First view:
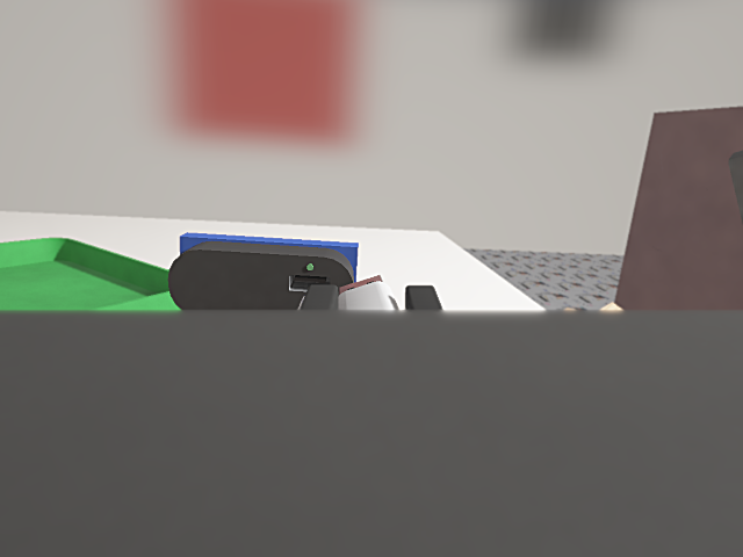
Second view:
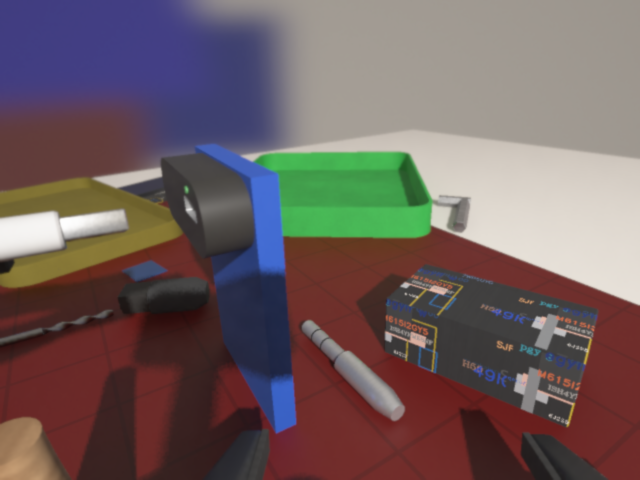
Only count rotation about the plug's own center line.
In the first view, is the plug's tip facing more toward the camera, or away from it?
away
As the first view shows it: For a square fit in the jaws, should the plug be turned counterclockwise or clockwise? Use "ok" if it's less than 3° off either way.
clockwise
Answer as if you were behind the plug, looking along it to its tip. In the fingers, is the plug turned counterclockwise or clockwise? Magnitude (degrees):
counterclockwise, 17°
